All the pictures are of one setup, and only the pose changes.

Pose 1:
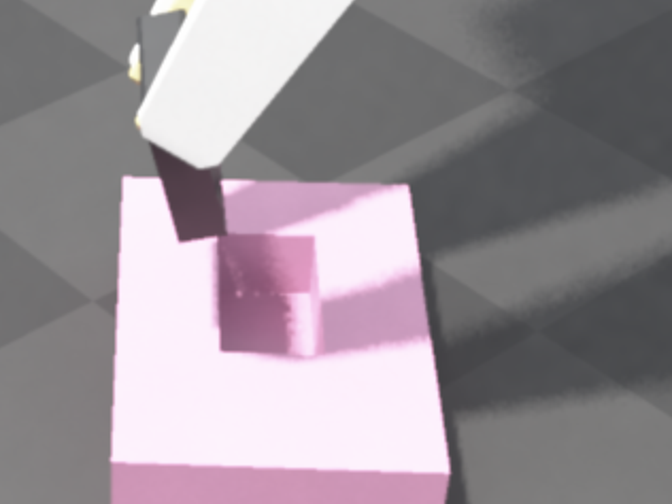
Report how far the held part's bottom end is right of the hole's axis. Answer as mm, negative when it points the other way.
-8.7
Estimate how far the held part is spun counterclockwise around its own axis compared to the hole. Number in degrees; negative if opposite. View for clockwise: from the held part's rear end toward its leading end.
2
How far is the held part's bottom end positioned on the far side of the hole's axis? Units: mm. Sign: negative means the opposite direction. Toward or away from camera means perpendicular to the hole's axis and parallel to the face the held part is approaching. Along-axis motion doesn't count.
-1.4
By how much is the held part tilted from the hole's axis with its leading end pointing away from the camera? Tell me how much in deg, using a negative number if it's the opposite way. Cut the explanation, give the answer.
10

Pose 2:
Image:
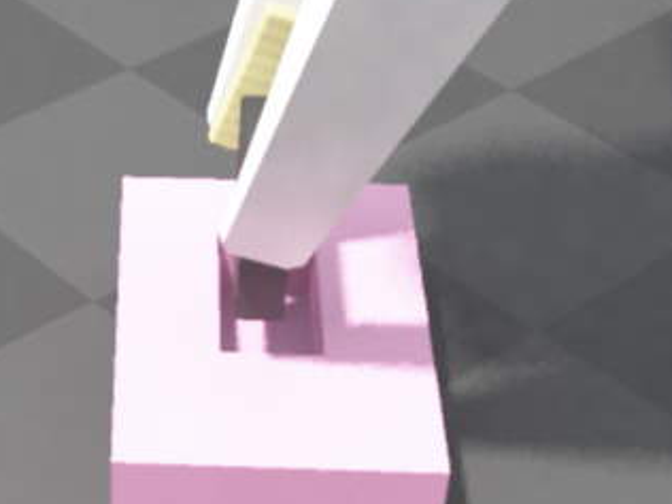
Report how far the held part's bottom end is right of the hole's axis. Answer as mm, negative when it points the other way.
-1.4
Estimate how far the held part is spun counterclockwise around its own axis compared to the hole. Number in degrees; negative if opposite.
0
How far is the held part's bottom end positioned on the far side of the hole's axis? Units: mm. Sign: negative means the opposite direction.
-2.3
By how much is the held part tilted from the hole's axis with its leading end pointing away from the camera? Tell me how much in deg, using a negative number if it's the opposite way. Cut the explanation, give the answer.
0

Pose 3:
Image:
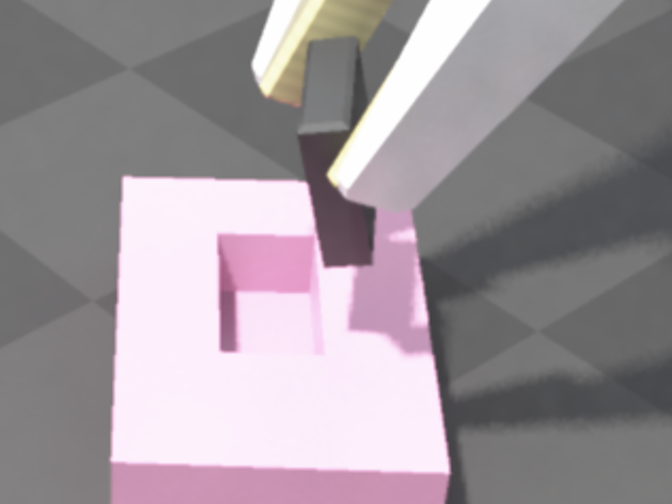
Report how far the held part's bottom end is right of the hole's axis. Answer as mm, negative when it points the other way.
8.8
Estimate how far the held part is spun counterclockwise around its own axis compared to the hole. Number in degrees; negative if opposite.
-7
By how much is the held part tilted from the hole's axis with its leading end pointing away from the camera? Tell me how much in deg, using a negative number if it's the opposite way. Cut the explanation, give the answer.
5

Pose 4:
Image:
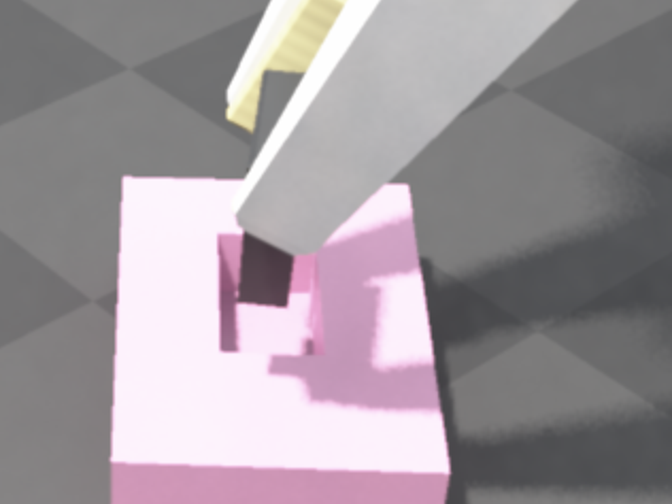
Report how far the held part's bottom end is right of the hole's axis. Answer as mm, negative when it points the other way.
-0.2
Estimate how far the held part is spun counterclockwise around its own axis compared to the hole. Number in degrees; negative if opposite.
-7
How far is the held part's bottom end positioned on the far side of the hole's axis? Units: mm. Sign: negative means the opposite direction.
-9.0
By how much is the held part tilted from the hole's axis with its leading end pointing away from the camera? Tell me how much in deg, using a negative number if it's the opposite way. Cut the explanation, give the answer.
6

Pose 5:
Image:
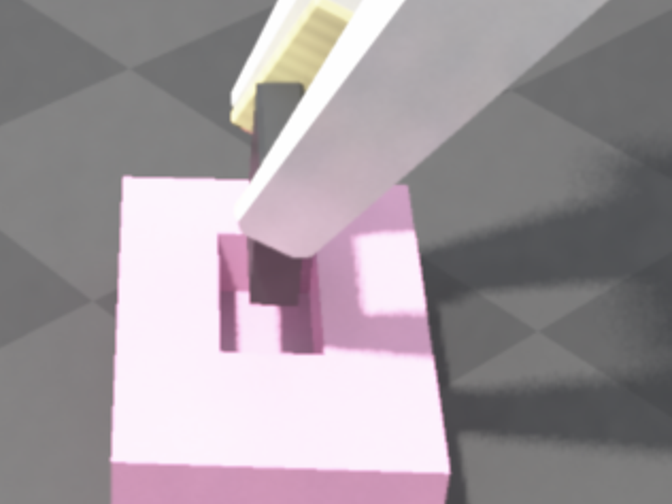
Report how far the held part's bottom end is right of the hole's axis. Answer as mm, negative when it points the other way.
0.0
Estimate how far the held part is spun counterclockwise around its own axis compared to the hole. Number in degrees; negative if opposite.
0
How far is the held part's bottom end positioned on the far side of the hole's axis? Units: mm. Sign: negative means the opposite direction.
0.0
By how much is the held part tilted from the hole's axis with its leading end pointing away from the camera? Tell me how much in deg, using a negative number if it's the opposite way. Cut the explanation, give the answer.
0

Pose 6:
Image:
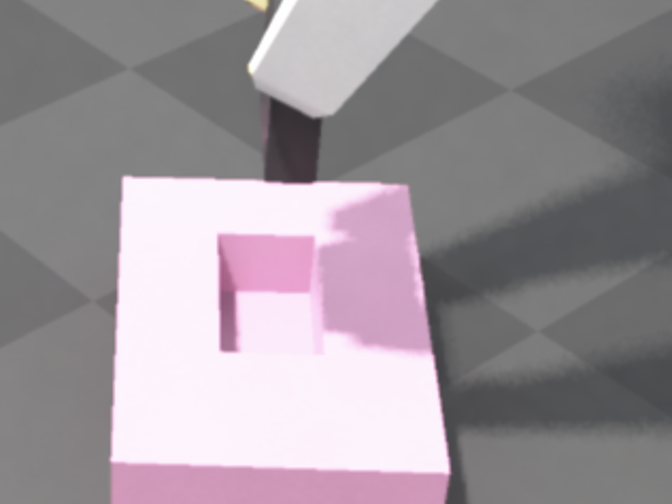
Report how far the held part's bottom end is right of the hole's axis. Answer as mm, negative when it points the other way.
0.7
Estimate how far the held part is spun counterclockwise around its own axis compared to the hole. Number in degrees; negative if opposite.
0
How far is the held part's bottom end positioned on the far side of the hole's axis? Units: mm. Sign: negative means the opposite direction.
-2.8
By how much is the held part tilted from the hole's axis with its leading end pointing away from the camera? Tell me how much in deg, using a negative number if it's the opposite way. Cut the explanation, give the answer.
0

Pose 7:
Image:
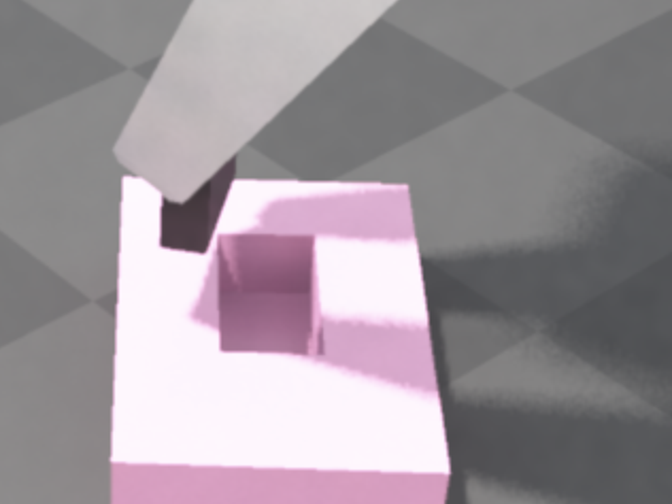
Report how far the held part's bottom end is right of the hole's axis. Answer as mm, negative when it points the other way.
-8.8
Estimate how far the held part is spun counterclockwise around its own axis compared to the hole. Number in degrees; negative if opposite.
-12
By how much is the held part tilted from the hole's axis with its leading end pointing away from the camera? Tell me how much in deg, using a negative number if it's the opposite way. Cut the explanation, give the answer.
-3

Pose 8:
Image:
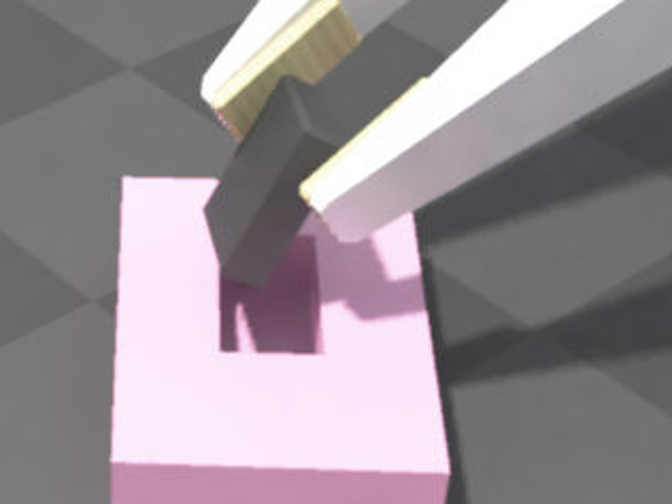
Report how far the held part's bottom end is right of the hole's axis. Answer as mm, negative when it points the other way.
-5.0
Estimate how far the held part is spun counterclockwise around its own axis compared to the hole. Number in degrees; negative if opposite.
4
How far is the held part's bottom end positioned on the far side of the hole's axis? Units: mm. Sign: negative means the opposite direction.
1.5
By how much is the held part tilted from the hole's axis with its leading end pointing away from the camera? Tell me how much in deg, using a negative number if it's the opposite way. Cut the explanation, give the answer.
-15
